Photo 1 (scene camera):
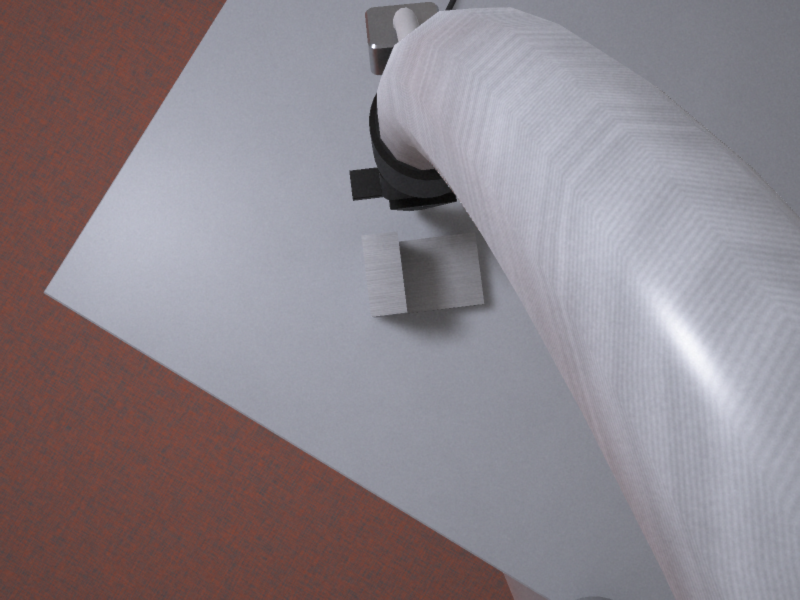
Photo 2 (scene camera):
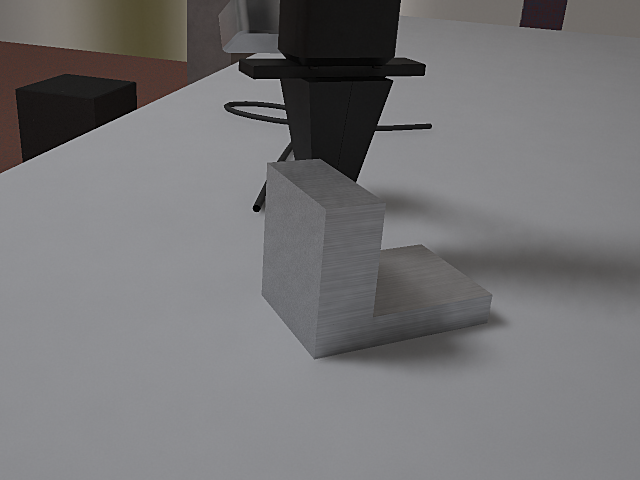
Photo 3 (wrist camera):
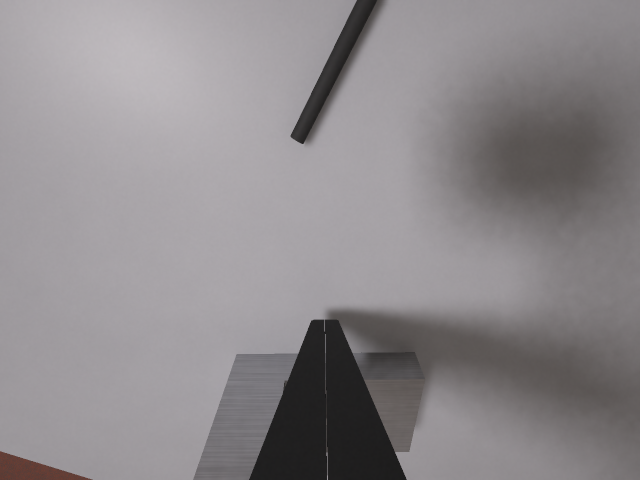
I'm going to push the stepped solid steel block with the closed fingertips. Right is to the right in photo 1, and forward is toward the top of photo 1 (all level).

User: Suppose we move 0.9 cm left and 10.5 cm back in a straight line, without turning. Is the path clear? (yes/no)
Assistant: no
